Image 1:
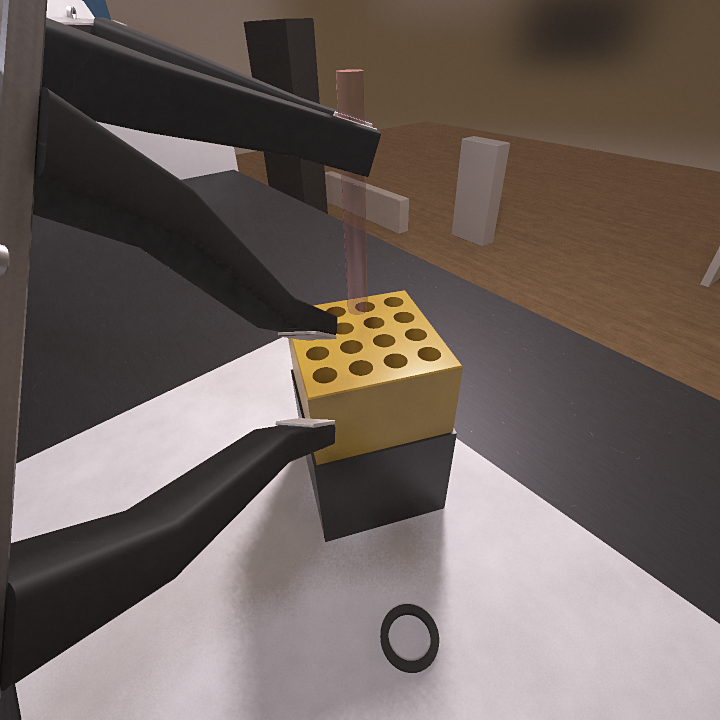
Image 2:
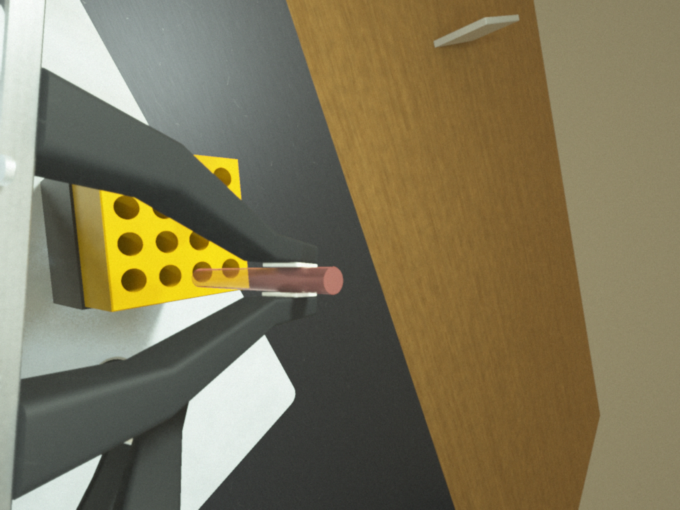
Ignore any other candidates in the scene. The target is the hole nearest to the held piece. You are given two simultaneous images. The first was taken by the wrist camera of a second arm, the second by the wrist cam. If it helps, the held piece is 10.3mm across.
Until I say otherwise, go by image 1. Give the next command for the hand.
It's lined up and straight, so slide it straight in.
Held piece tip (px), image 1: (357, 310)
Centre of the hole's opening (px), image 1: (360, 367)
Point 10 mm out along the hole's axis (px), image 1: (360, 354)
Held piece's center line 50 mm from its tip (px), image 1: (354, 215)
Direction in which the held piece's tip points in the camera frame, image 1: [0.02, 0.79, 0.61]
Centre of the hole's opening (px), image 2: (170, 275)
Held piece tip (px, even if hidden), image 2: (199, 277)
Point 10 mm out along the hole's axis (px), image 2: (177, 275)
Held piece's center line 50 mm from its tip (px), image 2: (250, 278)
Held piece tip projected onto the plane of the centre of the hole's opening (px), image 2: (169, 277)
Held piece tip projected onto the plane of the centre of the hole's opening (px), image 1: (359, 369)
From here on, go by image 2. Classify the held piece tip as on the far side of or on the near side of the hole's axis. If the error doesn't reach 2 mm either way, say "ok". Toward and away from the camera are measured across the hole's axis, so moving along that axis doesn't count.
ok
